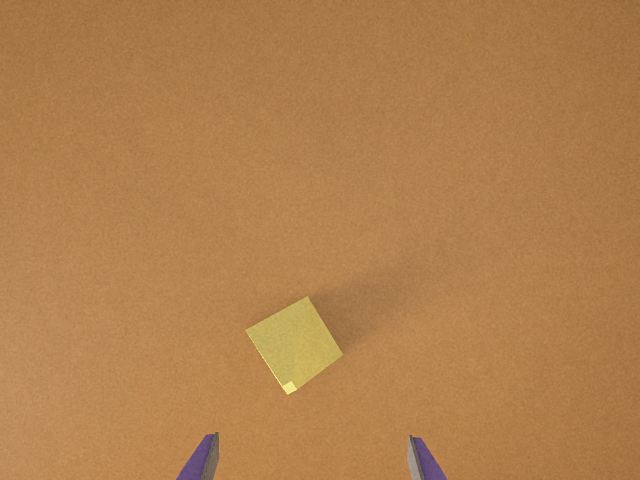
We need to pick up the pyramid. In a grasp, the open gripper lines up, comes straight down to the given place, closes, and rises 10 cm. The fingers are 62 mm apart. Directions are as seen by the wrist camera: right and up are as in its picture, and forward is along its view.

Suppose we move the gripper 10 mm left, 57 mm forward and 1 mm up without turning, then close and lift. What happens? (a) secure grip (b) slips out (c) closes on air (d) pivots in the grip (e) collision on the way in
b

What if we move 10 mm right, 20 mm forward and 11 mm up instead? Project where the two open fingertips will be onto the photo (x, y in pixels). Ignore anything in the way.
[256, 393] and [425, 396]

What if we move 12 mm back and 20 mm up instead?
[212, 394] and [413, 397]

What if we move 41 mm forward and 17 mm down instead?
[237, 448] and [391, 451]
